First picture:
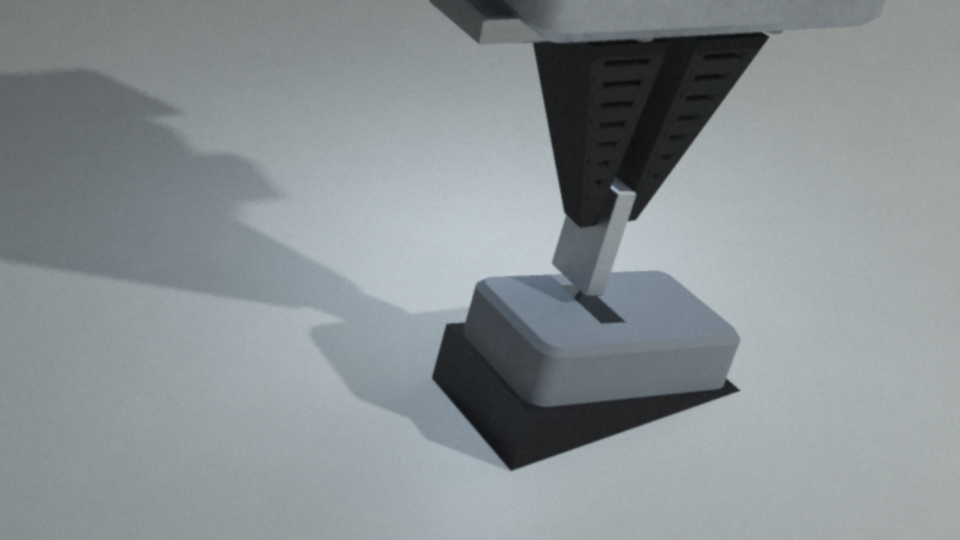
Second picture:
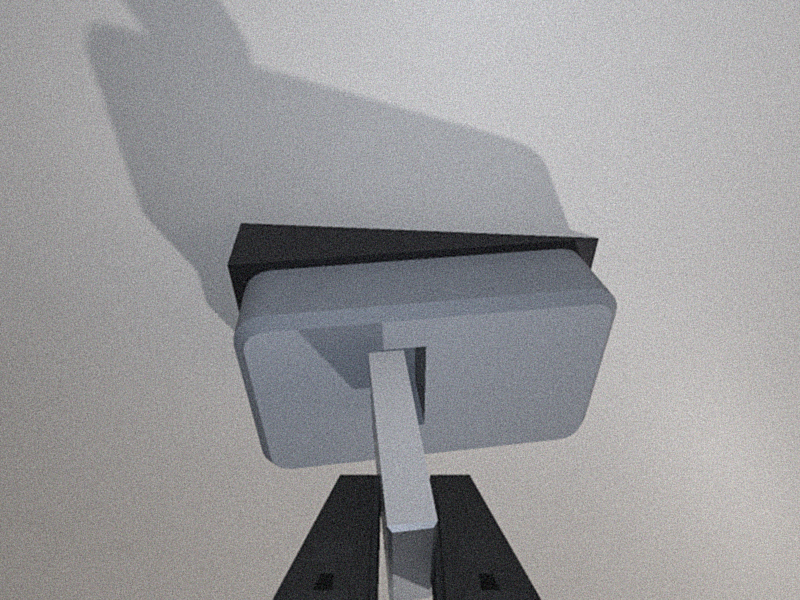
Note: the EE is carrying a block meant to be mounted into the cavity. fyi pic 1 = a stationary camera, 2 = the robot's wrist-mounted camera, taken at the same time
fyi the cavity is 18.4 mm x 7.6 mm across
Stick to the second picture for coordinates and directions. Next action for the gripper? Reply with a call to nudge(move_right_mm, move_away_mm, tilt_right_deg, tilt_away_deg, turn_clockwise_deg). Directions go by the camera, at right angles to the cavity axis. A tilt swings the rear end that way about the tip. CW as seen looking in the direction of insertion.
nudge(2.6, 4.9, 0, 0, -1)
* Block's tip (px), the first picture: (576,280)
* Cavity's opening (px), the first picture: (592,303)
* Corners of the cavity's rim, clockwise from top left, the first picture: (559,285), (584,284), (626,322), (601,323)
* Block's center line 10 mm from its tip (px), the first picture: (587,244)
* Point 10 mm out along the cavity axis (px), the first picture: (604,267)
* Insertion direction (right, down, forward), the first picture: [-0.24, 0.88, 0.42]
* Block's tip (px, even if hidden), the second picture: (386,388)
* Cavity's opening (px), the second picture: (403,390)
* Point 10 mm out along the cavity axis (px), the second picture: (411,437)
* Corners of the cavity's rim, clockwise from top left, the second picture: (378,350), (426,346), (424,424), (382,428)
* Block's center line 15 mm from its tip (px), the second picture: (398,469)
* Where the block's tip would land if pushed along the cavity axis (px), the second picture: (384,371)
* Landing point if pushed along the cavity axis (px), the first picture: (572,294)
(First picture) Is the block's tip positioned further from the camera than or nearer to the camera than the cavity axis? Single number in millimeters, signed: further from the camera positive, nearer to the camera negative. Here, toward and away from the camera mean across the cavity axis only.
1.4
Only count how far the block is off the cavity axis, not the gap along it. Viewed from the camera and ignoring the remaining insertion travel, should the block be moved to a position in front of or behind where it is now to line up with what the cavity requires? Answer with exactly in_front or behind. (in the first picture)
in_front
